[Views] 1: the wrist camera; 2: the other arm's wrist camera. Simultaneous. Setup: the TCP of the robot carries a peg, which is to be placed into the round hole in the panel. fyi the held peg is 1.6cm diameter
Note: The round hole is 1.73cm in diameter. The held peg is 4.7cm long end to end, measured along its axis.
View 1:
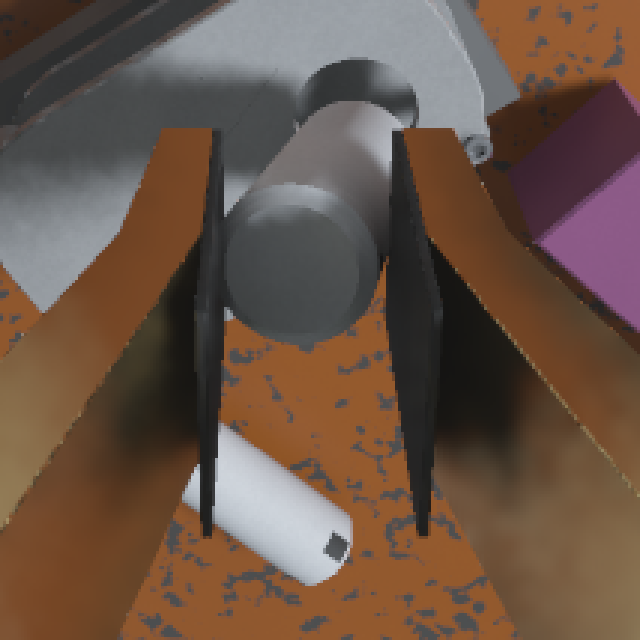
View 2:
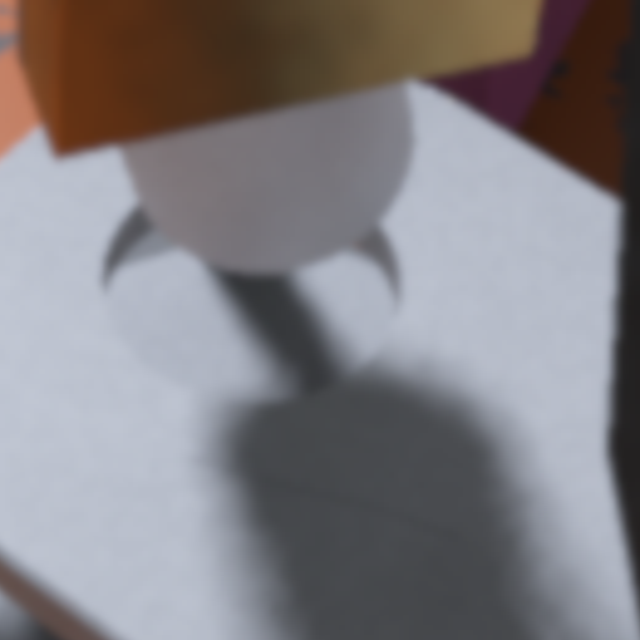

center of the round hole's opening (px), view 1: [356, 115]
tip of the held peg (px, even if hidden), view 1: [354, 158]
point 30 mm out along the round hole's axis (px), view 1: [372, 221]
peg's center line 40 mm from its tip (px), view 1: [303, 248]
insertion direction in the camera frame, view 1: [0.00, -0.40, 0.92]
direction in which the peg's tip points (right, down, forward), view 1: [0.19, -0.17, 0.97]
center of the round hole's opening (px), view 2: [251, 280]
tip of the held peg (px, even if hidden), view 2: [273, 152]
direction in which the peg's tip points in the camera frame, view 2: [0.15, 0.52, 0.84]
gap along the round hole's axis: 12.2 mm
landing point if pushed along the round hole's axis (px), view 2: [266, 290]
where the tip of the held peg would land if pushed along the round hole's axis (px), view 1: [349, 119]
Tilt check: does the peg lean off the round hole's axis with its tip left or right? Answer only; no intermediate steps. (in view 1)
right
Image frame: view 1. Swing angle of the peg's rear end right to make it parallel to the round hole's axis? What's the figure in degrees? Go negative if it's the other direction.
9
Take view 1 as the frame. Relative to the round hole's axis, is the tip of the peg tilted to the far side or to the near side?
far side
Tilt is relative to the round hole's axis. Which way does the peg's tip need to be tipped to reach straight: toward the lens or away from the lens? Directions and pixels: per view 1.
Toward the lens, by 15°.
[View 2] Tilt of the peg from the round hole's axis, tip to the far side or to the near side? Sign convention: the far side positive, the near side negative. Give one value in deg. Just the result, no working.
15
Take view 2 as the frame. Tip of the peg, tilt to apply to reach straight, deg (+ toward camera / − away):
15°
